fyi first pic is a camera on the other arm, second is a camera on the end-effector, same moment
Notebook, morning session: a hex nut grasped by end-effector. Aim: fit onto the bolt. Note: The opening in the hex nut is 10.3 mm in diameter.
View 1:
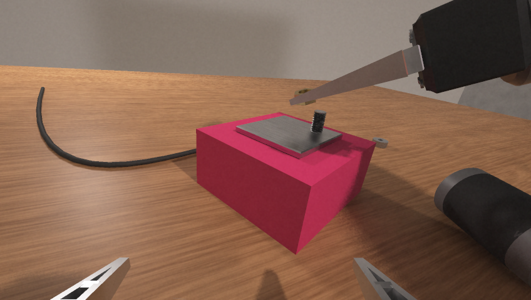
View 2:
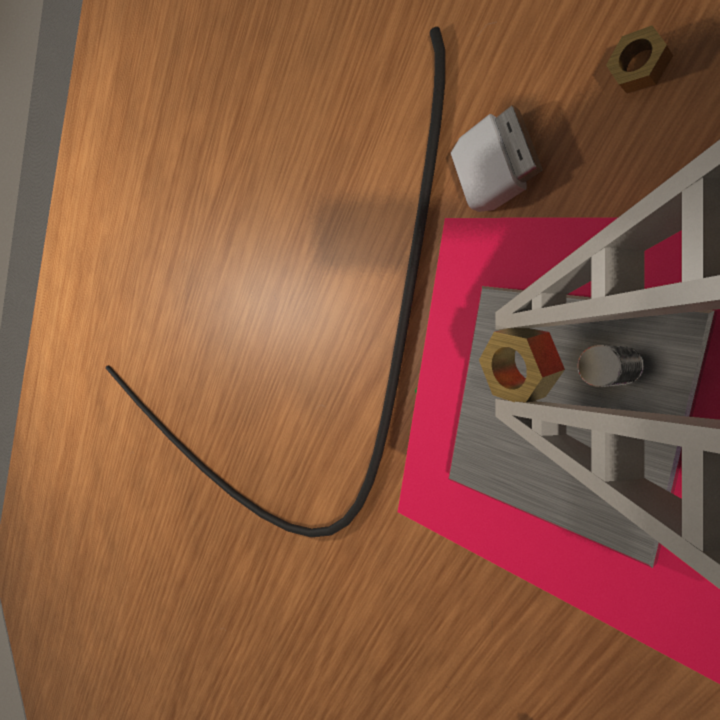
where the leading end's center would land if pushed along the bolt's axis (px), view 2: (540, 360)
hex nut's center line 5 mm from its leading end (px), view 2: (518, 365)
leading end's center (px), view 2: (532, 360)
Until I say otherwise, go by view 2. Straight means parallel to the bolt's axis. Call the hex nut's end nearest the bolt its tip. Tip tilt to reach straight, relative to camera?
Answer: 13° away from the camera.
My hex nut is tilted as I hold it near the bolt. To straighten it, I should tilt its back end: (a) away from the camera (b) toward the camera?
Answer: b
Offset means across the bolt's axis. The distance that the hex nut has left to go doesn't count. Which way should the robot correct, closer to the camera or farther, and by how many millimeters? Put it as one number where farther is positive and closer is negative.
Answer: -13.7 mm
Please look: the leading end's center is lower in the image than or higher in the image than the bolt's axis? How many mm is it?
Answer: higher, 1.2 mm
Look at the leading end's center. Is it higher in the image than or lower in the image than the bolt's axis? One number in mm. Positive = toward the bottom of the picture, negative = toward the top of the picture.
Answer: -1.2
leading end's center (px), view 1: (305, 101)
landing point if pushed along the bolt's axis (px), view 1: (304, 107)
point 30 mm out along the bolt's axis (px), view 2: (539, 366)
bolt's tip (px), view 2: (598, 365)
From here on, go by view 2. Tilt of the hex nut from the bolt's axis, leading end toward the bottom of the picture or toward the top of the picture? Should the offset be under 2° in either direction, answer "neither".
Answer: up
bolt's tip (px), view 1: (320, 111)
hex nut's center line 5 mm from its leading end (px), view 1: (305, 95)
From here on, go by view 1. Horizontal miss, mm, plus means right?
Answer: -12.8 mm
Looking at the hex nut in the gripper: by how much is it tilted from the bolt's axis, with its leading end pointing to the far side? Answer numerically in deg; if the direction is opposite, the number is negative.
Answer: 8
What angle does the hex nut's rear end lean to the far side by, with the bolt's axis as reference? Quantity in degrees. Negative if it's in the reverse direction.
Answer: -8
